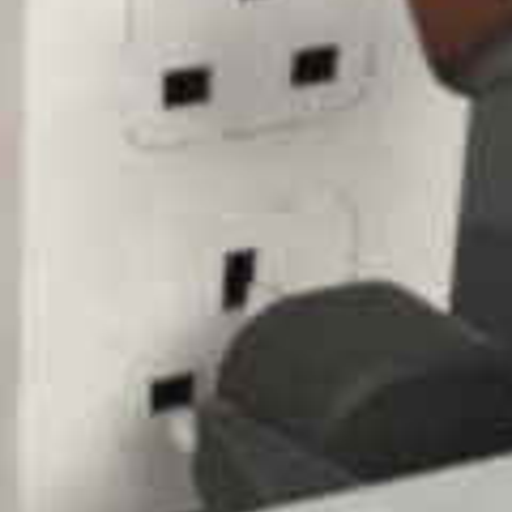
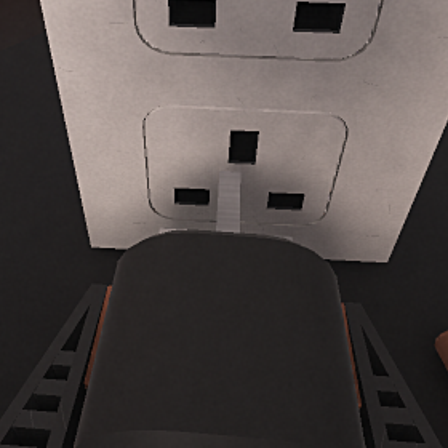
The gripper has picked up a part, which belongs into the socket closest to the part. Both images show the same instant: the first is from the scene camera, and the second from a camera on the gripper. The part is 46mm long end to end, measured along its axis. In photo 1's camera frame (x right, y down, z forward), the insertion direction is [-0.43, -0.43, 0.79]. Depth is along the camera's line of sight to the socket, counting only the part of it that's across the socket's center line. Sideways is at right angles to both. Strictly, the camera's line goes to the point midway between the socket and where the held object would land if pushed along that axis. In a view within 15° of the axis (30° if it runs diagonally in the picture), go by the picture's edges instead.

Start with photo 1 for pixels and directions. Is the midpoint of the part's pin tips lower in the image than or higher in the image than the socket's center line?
Lower
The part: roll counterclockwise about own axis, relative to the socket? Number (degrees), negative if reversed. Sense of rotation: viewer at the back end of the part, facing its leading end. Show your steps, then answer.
Across its leading end, its midline runs from (250,419) to (259,280)
Matched to the socket, that would run from (250,419) to (259,280)
So it's rolled about 0°
Answer: 0
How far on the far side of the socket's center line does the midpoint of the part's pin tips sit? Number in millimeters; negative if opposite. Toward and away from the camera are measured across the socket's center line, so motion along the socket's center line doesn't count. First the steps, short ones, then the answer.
Photo 1: leading end at (255,351), socket at (236,324)
Photo 2: leading end at (227,208), socket at (241,171)
Let g be the gap along the axis, d the offset away from photo 1's camera, and s the offset downward in photo 1
s ≈ 1.6 mm
In photo 1 it looks 4.7 mm out along the axis: 0.64 g + 0.77 d = 4.7
In photo 2 it looks -2.9 mm across the axis (right is positive): 0.72 d - 0.7 s = -2.9
Solving: g = 10.3 mm, d = -2.5 mm
Answer: -2.5
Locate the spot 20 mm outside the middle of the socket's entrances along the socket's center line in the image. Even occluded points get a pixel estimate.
(306,374)
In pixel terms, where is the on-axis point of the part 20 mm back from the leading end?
(325,402)
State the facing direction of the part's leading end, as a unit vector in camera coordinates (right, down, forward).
[-0.41, -0.43, 0.81]
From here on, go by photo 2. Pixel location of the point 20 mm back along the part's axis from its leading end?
(223,304)
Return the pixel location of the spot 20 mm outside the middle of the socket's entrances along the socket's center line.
(242,252)
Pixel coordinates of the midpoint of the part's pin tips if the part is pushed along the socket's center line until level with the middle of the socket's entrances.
(227,170)
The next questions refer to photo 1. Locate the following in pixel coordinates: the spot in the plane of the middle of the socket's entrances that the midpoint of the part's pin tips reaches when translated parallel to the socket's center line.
(220,325)
